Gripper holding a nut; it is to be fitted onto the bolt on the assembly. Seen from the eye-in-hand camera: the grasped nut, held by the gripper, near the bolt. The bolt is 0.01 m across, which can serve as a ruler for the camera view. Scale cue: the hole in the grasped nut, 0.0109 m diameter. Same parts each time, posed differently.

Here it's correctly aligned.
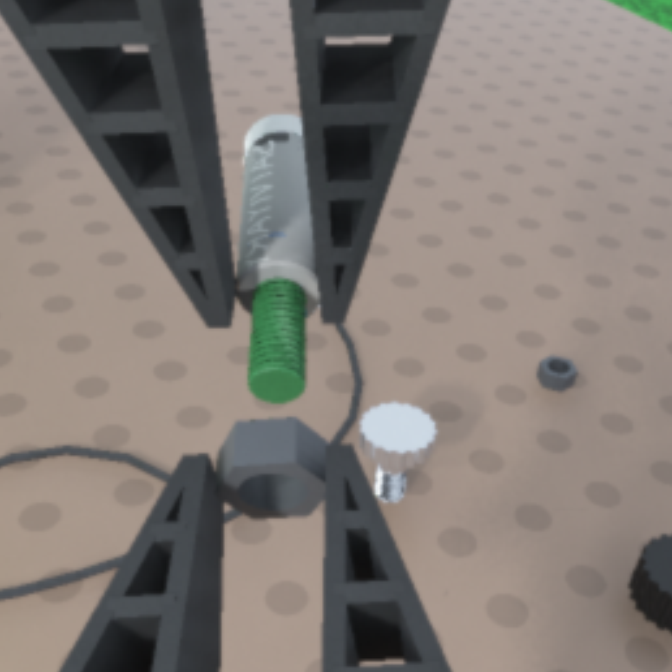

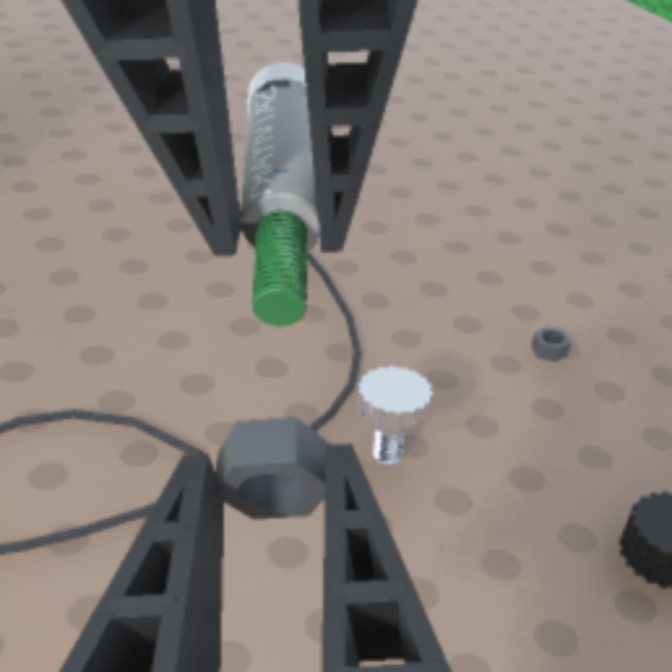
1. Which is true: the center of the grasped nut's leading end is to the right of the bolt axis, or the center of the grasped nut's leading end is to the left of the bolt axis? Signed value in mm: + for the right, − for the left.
0.0

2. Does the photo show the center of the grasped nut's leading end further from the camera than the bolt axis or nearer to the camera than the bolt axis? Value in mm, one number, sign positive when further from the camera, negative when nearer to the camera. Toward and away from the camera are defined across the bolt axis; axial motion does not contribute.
0.0

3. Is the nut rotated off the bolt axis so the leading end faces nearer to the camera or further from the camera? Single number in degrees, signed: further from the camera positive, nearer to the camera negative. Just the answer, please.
0.1

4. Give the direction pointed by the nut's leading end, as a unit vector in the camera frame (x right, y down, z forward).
[-0.04, -0.83, 0.56]

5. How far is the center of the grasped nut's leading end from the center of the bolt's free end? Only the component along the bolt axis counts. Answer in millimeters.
29.9 mm

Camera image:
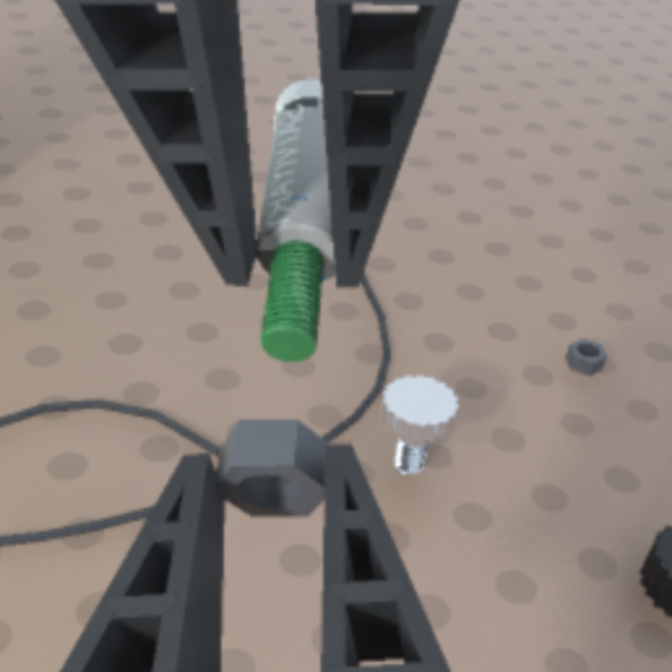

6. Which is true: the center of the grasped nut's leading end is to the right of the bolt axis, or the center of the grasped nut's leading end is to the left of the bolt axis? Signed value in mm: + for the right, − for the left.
0.0

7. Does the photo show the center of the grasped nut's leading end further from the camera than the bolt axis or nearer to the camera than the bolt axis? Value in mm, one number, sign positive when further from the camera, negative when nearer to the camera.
-0.3

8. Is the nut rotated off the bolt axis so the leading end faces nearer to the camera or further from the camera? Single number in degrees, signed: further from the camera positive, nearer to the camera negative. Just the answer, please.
0.0

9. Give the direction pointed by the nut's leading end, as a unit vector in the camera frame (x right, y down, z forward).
[0.04, -0.84, 0.53]

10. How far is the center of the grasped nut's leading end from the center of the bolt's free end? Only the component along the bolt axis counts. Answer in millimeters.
20.9 mm

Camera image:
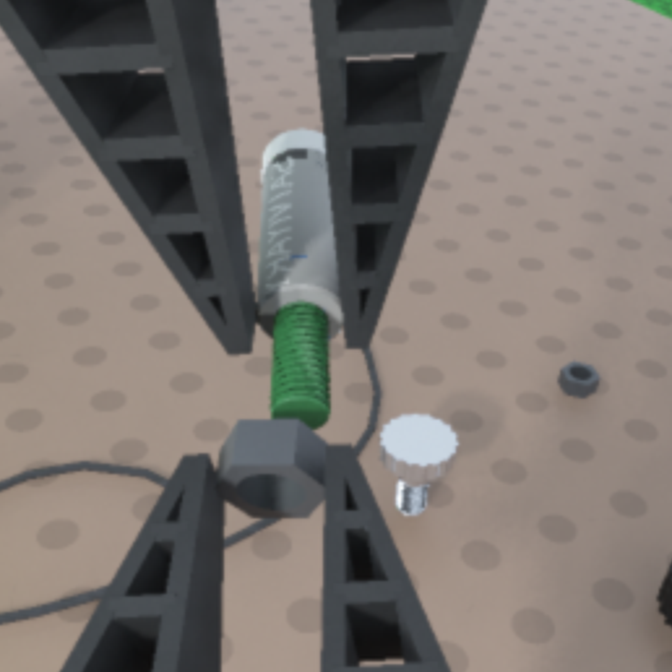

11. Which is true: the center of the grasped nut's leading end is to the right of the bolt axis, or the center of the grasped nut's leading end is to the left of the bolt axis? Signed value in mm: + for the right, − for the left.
-3.6

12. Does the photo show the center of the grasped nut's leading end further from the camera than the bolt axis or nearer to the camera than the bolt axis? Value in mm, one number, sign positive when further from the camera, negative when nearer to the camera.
1.9

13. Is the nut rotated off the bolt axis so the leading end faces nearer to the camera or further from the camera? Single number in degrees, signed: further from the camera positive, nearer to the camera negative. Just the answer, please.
-0.8

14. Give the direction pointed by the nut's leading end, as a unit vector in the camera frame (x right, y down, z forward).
[0.04, -0.83, 0.55]

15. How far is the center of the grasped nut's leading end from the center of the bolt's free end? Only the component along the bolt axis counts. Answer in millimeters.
4.8 mm

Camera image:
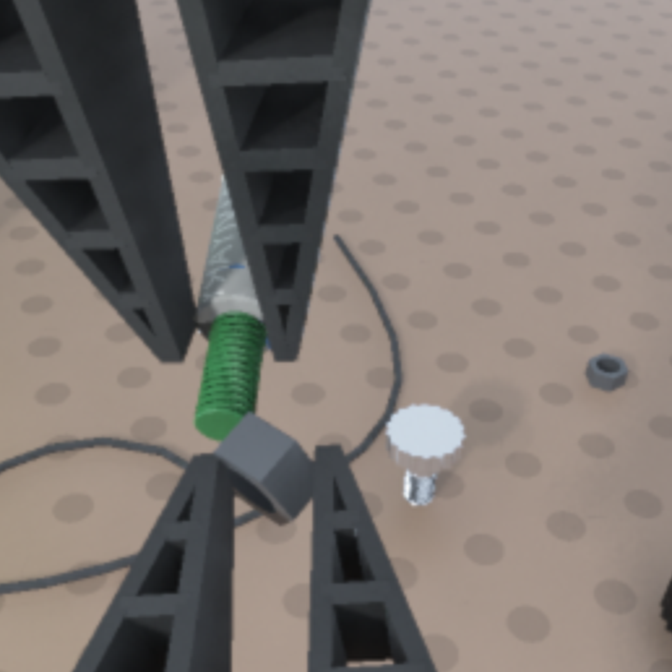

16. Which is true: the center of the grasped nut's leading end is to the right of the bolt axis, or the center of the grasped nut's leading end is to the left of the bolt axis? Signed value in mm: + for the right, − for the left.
9.9

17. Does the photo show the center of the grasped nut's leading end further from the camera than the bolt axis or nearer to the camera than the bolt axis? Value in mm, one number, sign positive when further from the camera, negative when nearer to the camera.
-3.8

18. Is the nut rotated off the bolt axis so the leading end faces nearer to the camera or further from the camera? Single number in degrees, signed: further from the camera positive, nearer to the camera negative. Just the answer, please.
-13.6

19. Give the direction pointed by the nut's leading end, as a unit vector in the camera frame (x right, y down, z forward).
[0.59, -0.73, 0.34]

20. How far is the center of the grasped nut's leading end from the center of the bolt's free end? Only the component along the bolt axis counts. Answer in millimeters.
5.1 mm

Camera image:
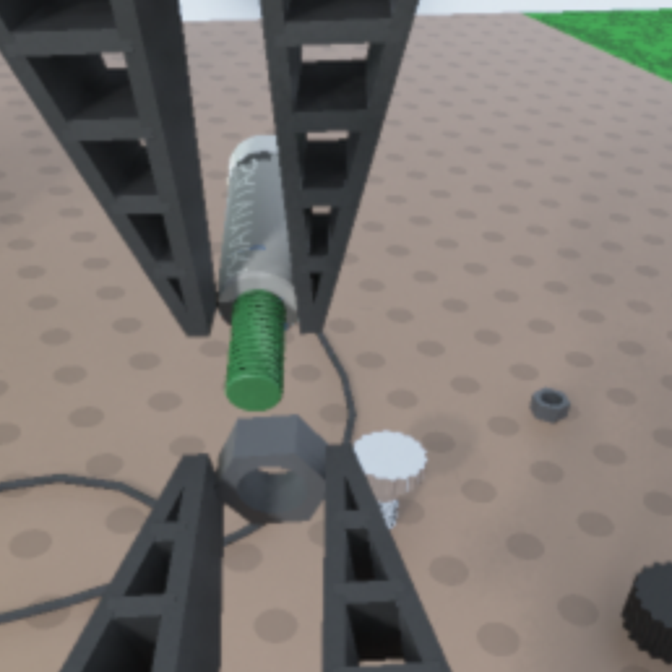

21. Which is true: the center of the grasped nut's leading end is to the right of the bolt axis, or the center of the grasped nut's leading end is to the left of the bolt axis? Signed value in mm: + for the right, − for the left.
4.0

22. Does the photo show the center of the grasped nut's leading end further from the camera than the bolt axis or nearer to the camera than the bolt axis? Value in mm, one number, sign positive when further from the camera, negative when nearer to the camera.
-0.8

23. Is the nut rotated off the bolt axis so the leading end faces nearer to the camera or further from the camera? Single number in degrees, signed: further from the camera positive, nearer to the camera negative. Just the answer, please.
6.0

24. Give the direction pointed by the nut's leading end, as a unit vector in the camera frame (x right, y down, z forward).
[-0.02, -0.73, 0.68]

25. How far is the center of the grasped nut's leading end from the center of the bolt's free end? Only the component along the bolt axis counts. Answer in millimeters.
12.0 mm

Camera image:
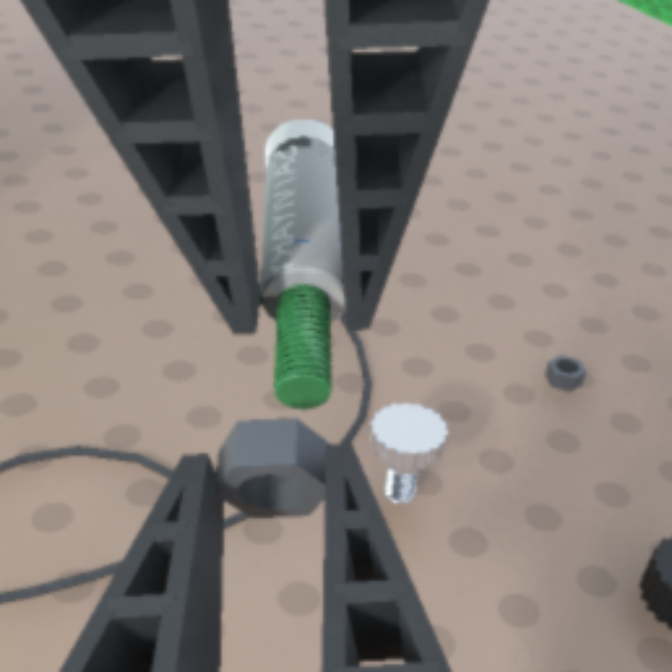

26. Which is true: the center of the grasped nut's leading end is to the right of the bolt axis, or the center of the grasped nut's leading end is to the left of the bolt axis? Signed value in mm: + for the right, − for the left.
-4.3

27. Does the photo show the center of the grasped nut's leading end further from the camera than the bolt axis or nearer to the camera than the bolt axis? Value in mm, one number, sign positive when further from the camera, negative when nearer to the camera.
-0.9

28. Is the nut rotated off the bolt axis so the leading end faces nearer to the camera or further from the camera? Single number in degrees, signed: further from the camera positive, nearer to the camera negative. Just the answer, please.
-1.2

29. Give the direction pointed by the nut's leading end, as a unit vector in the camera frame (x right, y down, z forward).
[-0.01, -0.84, 0.54]

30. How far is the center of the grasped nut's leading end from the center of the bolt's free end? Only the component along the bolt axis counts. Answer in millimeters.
11.5 mm

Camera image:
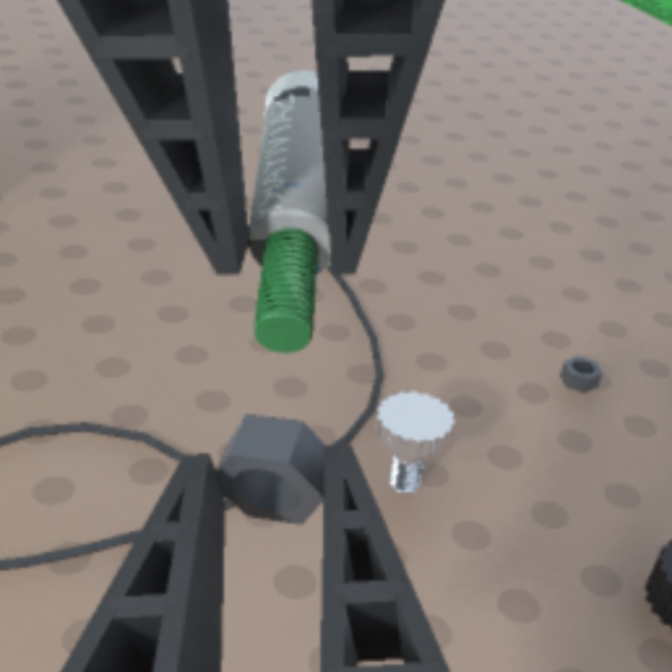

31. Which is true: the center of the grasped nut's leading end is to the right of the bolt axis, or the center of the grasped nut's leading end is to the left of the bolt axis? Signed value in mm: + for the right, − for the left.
1.7

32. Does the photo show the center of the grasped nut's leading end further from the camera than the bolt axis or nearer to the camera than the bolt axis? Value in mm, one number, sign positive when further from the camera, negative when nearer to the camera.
7.6

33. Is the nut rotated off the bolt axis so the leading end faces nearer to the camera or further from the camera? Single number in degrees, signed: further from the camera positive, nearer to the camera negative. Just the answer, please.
2.0

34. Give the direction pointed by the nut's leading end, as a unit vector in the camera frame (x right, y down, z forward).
[0.21, -0.76, 0.61]

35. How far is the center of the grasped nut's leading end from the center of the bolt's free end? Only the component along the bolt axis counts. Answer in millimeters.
17.5 mm
